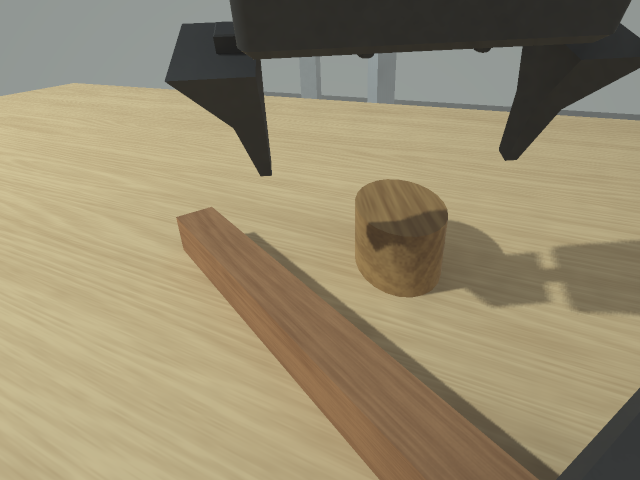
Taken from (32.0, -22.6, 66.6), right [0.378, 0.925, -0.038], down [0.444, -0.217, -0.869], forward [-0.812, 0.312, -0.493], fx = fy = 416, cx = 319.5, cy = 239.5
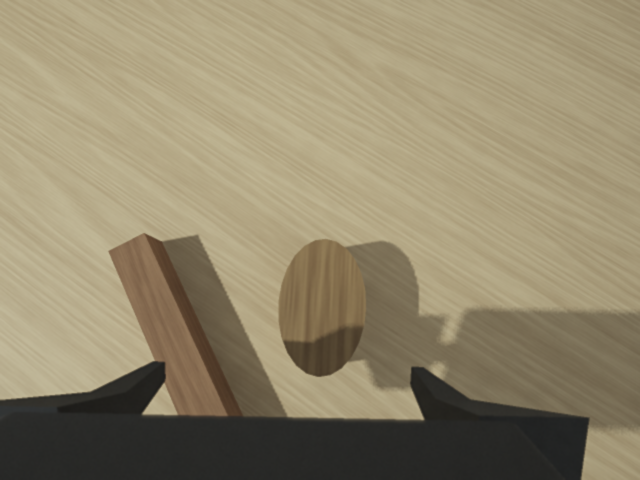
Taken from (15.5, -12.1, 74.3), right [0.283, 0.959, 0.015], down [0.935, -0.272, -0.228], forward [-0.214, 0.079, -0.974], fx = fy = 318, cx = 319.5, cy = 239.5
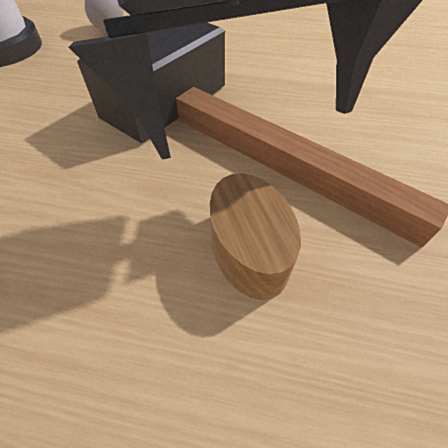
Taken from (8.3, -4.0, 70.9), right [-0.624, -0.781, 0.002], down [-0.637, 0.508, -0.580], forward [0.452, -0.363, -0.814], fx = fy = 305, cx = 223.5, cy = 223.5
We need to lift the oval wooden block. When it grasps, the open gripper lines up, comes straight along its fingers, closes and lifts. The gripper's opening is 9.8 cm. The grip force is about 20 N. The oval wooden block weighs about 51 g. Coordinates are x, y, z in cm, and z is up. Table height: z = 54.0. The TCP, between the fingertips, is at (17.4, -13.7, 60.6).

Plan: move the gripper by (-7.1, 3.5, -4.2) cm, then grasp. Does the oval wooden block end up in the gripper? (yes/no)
no
